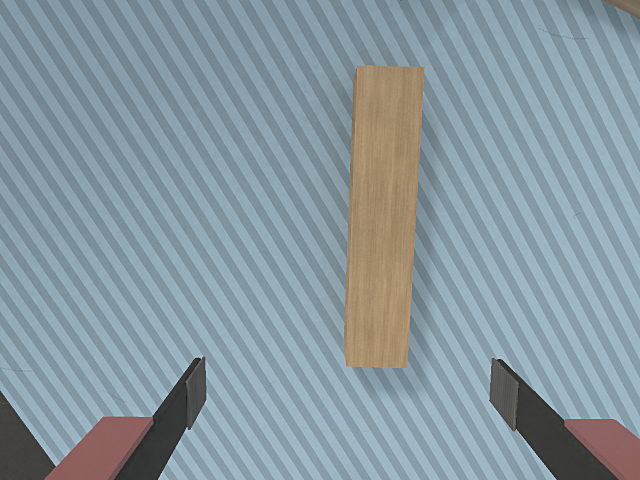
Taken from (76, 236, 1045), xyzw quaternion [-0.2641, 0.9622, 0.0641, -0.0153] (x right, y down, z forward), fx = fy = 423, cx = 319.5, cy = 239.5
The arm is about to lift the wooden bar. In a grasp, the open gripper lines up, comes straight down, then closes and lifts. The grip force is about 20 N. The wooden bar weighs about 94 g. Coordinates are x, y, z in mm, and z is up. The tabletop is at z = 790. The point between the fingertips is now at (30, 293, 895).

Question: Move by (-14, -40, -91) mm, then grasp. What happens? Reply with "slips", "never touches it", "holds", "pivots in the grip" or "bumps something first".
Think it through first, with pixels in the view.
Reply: Open fingertips: (302, 262) and (486, 262)
Their height above the table: 14 mm
Way in: clear.
The fingers overlap it by 13 mm from their tips.
Width at the pads: 34 mm
Once gripped, the pads press on it head-on.
Weight: about 94 g
Center of mass: (379, 221), 24 mm horizontally from the middle of where it's gripped
The pads can hold that.
Answer: holds

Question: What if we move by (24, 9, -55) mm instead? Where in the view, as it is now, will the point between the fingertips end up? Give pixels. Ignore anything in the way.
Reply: (291, 320)

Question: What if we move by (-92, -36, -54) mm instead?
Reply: (535, 359)
